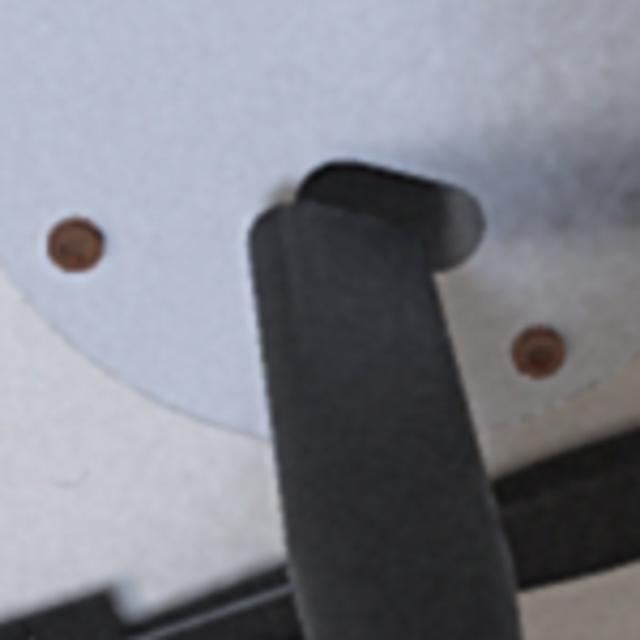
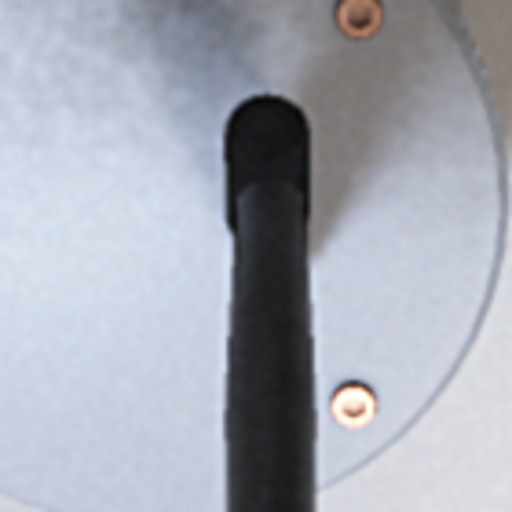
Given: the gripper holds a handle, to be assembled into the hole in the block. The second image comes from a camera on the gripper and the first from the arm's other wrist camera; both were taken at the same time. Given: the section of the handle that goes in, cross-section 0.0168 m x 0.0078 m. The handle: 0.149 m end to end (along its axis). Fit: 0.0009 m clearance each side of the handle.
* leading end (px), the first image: (334,232)
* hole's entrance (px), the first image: (389,217)
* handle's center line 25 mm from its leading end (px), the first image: (361,368)
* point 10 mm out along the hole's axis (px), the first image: (401,266)
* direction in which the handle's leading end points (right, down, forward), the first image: [-0.13, -0.50, 0.86]
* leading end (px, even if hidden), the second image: (270,241)
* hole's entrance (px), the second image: (267,174)
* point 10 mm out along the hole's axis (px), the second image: (267,203)
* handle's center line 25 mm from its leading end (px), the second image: (270,327)
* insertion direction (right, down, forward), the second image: [0.00, -0.34, 0.94]
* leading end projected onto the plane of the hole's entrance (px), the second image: (270,224)
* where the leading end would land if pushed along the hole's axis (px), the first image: (329,206)

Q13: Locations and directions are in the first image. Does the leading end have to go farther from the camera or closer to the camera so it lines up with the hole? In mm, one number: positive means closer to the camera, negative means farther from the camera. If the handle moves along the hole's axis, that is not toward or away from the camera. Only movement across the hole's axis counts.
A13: -2

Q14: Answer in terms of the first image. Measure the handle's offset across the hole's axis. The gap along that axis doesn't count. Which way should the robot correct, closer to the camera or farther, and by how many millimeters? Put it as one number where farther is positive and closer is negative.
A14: +2 mm

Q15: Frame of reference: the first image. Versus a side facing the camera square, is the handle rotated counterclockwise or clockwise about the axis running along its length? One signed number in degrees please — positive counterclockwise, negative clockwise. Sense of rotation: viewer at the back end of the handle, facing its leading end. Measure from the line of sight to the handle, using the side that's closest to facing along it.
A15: -27

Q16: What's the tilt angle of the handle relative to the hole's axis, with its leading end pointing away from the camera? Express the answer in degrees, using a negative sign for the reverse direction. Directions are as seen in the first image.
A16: 0

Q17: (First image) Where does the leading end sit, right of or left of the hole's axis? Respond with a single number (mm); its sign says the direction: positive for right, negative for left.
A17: -5

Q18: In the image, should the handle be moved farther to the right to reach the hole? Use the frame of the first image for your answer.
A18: Yes
